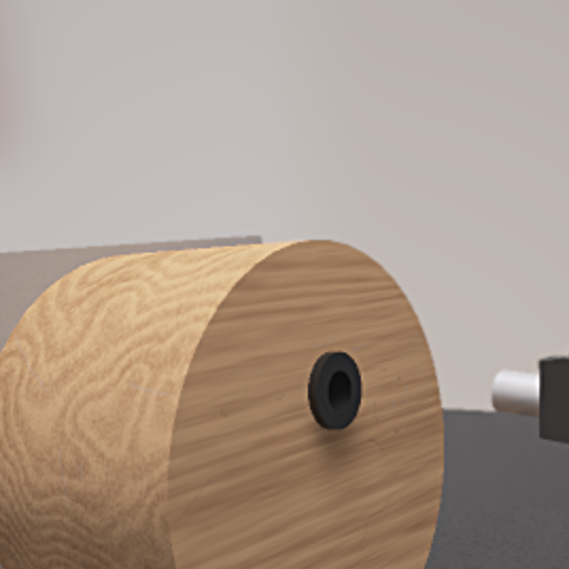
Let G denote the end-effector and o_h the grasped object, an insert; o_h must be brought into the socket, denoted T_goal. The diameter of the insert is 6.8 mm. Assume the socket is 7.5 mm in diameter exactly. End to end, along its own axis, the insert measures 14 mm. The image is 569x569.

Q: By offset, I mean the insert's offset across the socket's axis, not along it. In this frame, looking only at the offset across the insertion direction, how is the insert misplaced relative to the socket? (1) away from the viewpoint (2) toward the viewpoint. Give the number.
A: 1

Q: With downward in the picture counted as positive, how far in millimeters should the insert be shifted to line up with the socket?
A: +0.9 mm

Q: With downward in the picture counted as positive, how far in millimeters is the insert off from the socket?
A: -0.9 mm

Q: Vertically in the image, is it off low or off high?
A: High

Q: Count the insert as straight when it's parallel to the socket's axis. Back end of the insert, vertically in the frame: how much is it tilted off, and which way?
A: 6°, down

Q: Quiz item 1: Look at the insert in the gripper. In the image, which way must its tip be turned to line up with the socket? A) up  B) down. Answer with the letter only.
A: B
